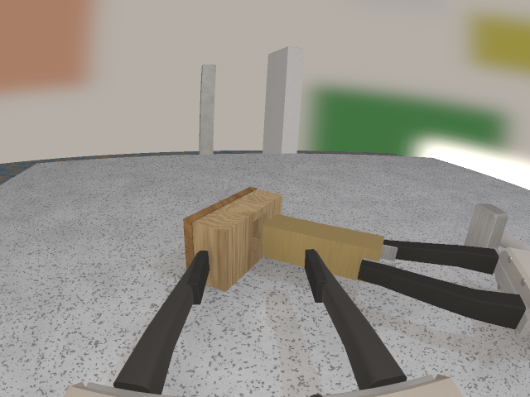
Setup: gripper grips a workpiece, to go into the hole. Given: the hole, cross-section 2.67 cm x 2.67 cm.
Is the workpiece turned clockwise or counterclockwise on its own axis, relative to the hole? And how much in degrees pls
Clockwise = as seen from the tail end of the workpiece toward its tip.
0°
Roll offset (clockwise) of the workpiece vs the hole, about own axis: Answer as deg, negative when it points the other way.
0
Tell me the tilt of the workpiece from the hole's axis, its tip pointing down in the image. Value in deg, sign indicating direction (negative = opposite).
0
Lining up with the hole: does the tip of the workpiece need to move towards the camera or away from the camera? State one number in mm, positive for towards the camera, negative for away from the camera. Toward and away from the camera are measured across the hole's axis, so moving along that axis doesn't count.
-0.1
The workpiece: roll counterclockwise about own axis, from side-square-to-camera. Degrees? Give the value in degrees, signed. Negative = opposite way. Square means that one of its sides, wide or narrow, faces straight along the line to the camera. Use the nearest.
+27
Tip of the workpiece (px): (269, 234)
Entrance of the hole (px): (260, 232)
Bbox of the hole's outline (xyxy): [251, 211, 268, 253]
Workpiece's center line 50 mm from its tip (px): (331, 249)
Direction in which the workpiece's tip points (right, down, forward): [-0.91, -0.18, 0.38]
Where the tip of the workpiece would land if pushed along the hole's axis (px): (259, 232)
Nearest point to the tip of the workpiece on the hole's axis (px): (269, 234)
